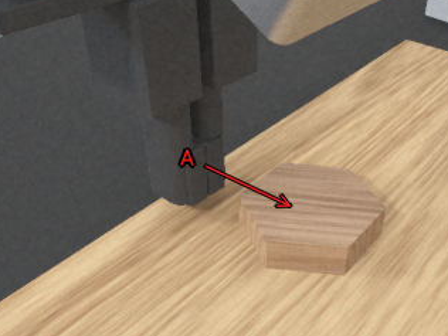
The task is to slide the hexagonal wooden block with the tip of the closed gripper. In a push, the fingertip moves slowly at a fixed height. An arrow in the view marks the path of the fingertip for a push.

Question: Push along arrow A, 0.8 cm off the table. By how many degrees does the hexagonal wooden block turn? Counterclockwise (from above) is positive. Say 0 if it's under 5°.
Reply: 0
